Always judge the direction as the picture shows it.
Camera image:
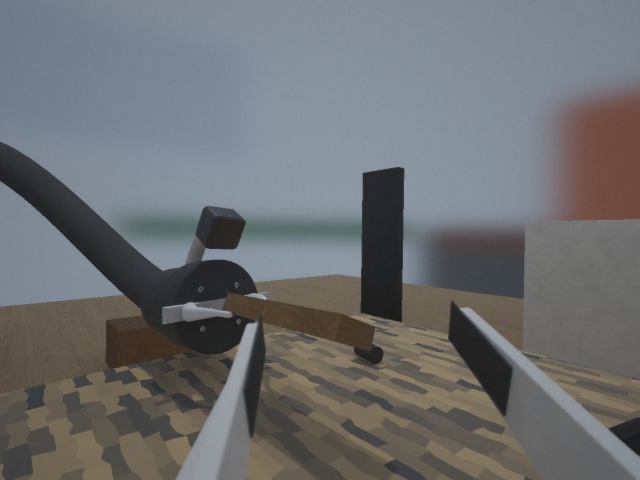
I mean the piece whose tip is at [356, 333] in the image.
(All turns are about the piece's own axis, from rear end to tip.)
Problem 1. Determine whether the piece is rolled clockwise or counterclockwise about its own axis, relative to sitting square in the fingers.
Clockwise
